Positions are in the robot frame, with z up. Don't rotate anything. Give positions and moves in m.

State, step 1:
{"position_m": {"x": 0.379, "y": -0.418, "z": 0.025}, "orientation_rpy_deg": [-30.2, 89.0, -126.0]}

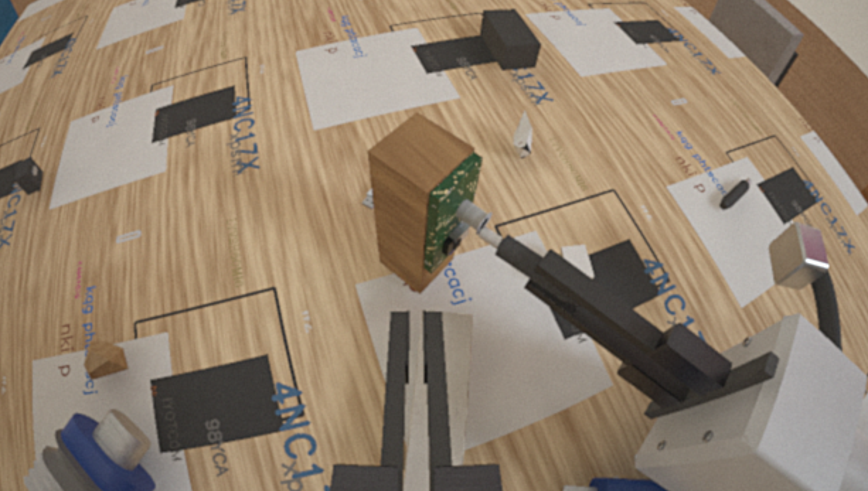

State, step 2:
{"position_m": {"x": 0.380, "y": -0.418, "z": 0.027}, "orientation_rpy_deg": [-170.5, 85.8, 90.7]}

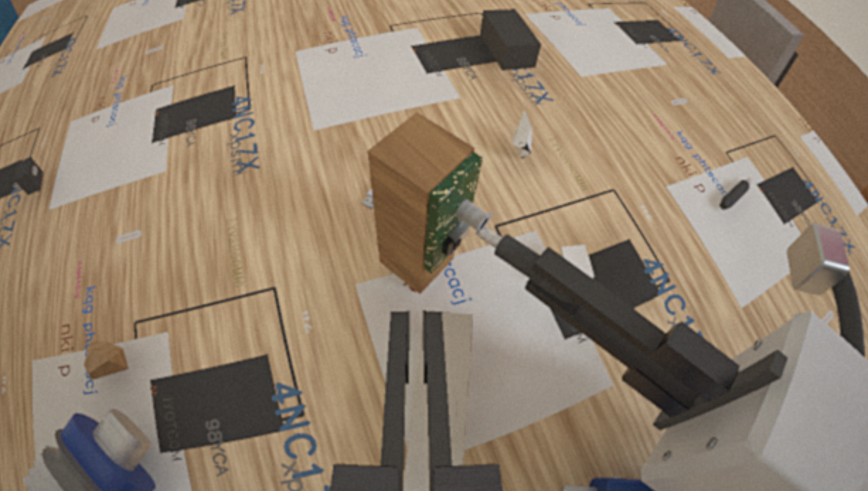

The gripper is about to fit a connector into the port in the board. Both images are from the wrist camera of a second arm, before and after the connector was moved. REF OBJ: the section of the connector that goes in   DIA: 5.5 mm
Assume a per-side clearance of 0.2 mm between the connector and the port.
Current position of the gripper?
{"x": 0.380, "y": -0.418, "z": 0.027}

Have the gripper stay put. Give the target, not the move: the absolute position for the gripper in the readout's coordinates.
{"x": 0.380, "y": -0.418, "z": 0.027}
